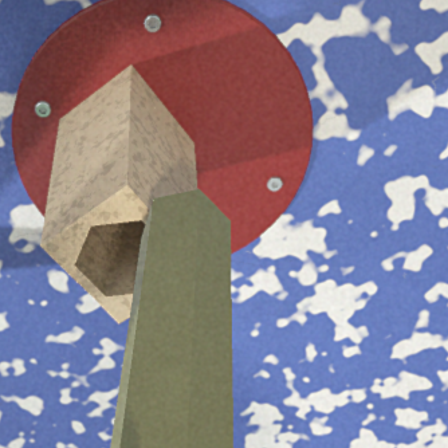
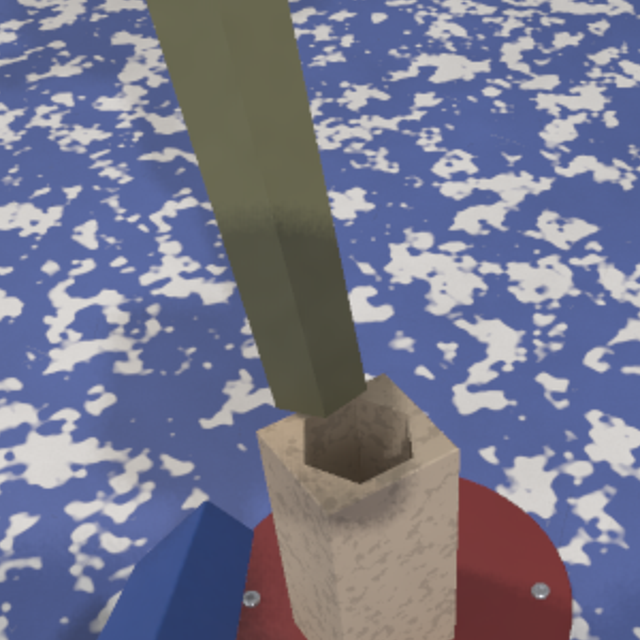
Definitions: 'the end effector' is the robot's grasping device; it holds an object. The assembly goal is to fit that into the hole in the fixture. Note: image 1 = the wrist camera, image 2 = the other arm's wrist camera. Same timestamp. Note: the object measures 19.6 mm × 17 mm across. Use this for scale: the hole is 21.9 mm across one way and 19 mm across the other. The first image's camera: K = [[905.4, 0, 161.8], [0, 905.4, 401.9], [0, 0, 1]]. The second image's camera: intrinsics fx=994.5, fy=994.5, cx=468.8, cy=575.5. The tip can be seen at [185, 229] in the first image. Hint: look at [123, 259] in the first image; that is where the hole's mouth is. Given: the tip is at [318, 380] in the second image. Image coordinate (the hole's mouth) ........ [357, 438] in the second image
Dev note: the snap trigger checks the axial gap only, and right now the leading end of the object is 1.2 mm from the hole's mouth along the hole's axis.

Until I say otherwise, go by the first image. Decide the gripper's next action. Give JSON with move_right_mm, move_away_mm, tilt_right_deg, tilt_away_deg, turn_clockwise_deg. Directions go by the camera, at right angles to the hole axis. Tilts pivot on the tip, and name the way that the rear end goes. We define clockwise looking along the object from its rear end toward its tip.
{"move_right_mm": -13.7, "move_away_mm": 8.4, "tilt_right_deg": 4, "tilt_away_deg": 5, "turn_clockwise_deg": 7}
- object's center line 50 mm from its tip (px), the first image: [175, 367]
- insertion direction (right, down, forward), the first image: [-0.01, -0.68, 0.73]
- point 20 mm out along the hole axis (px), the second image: [349, 351]
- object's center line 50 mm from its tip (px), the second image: [253, 132]
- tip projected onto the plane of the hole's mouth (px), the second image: [318, 385]
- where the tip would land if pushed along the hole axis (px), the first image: [185, 226]
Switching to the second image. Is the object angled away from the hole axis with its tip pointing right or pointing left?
right
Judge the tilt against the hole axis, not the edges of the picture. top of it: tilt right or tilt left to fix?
right
